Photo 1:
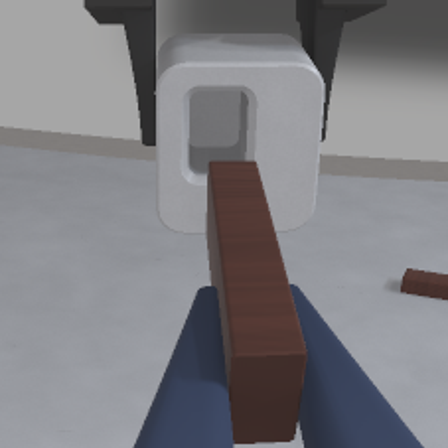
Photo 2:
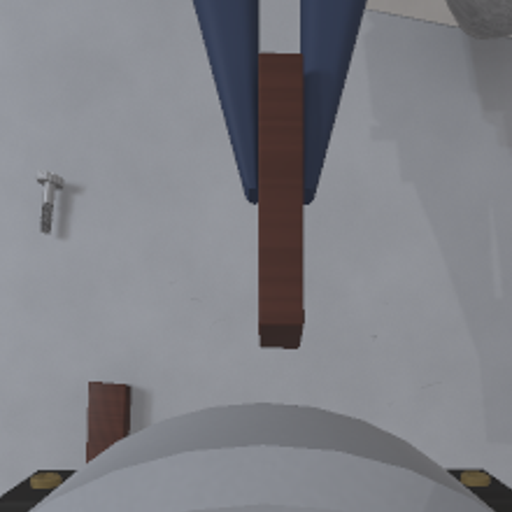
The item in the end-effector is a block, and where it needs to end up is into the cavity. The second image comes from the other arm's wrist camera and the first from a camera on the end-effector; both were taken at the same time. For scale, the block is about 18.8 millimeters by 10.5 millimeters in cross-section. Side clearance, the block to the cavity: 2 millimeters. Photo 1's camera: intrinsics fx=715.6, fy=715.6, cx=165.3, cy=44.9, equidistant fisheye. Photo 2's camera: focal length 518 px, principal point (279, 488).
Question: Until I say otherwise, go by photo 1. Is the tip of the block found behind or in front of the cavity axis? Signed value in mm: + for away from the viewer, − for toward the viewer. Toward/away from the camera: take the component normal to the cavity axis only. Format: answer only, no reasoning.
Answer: 4

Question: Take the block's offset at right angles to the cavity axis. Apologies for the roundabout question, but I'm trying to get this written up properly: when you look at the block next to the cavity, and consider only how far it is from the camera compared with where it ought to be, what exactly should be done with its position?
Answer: Move it closer to the camera

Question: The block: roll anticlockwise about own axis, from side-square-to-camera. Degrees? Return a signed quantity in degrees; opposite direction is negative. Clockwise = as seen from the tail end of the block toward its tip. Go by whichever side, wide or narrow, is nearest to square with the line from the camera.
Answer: -11

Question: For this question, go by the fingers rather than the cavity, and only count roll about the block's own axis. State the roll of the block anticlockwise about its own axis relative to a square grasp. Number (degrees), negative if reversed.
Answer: 0

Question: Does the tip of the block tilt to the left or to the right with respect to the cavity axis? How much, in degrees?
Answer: 0°

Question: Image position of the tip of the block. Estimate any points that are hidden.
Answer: (230, 199)

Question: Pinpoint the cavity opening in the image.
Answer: (218, 136)

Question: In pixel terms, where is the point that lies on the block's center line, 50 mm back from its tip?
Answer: (255, 345)

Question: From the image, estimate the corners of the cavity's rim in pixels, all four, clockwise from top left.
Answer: (189, 93), (249, 93), (245, 177), (188, 178)

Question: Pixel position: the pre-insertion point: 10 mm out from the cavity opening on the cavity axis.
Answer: (221, 153)

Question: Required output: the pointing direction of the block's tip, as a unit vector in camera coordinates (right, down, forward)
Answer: [0.00, -0.27, 0.96]

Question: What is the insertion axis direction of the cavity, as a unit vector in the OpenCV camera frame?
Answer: [0.00, -0.27, 0.96]

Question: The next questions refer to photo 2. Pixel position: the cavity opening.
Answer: (285, 435)

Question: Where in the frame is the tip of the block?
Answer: (280, 337)

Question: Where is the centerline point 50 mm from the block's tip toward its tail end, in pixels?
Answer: (280, 136)

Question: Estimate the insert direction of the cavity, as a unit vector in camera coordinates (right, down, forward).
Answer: [0.00, 1.00, -0.03]

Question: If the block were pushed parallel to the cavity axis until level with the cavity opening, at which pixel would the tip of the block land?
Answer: (280, 438)

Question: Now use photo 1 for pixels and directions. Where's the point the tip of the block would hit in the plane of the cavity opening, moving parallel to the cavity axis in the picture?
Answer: (222, 152)

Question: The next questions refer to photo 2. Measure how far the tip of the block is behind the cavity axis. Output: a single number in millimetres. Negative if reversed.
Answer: 4
